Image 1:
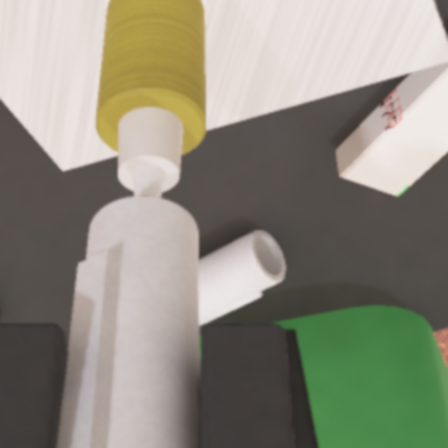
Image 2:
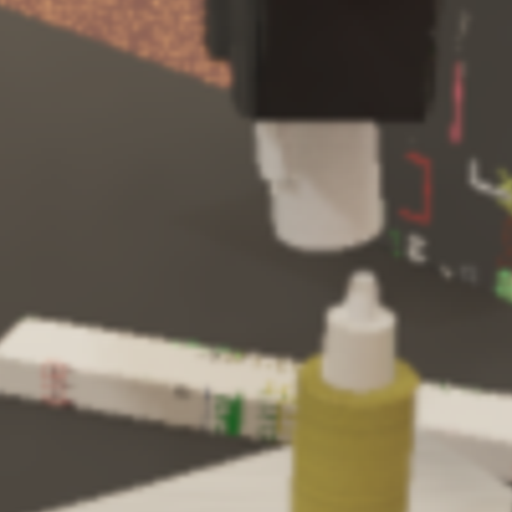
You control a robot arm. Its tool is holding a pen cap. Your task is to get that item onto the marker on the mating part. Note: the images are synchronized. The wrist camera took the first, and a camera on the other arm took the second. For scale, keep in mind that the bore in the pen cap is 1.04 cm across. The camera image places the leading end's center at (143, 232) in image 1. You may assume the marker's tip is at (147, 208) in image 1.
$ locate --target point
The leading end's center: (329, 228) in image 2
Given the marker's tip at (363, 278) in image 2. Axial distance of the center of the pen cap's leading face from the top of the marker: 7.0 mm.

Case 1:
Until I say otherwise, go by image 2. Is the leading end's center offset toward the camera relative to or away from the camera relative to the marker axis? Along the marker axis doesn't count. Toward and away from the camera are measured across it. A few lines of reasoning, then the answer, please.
Image 2: leading end at (329, 228), marker at (363, 278)
Image 1: leading end at (143, 232), marker at (147, 208)
Let g be the gap along the axis, d the offset away from image 2's camera, and s the offset to the right in image 2
s ≈ -4.8 mm
In image 2 it looks 6.0 mm out along the axis: 0.92 g + 0.39 d = 6.0
In image 1 it looks -0.3 mm across the axis (right is positive): 0.98 d - 0.18 s = -0.3
Solving: g = 7.0 mm, d = -1.2 mm
So: Toward
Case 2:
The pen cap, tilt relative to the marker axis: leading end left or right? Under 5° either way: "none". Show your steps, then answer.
Leading end at (329, 228)
10 mm back along its center line: (323, 155)
If it were straight, that would be at (332, 154)
The difference has a component of 9.4 px left
At about 7.97 px/mm, that's 9.4 / 7.97 = 1.2 mm
Its rear end leans asin(1.2 / 10) = 7° that way, so its leading end points right
So: Right
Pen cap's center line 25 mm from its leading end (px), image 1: (134, 423)
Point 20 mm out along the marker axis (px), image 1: (141, 350)
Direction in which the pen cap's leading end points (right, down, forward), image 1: [-0.01, -0.57, 0.82]
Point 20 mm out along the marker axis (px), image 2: (371, 131)
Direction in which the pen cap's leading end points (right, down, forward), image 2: [0.13, 0.91, 0.39]
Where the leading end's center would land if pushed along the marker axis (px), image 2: (326, 279)
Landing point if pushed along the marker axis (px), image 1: (146, 186)
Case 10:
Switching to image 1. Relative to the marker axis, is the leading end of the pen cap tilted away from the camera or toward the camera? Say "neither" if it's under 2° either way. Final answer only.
Away
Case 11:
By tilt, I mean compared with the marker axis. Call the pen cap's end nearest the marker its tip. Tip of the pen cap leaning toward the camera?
No
